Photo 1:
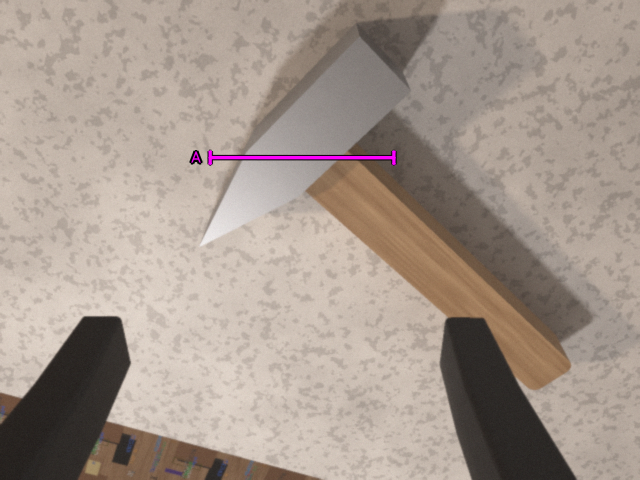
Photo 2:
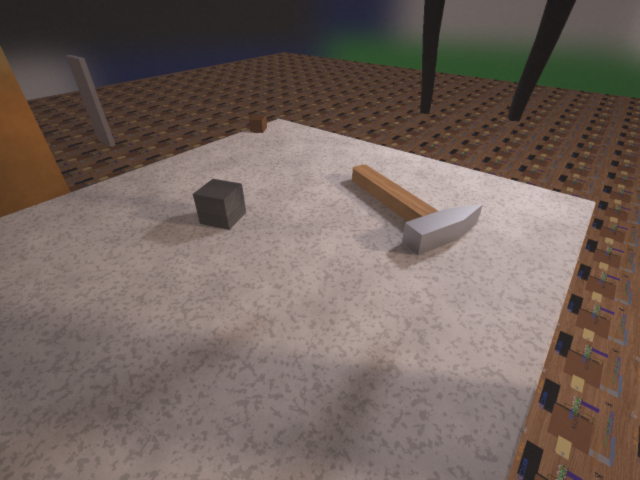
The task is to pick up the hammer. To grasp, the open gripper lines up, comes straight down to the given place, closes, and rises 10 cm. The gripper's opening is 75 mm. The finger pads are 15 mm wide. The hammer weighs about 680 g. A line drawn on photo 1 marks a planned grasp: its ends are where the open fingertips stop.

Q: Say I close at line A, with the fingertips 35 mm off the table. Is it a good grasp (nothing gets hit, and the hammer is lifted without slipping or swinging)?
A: No.
